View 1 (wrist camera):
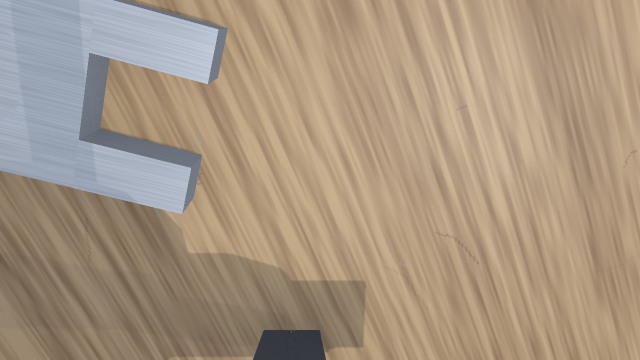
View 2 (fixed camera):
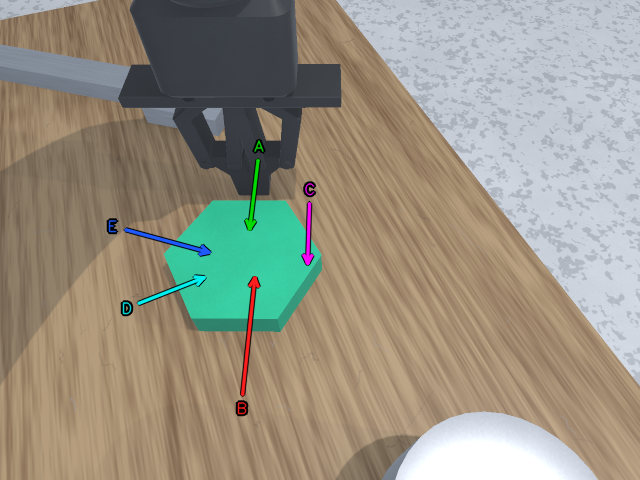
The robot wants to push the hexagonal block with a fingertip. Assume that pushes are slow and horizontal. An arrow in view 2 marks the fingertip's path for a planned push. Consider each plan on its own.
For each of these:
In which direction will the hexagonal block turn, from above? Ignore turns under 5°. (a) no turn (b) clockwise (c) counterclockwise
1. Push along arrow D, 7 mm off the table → a
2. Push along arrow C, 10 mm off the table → b
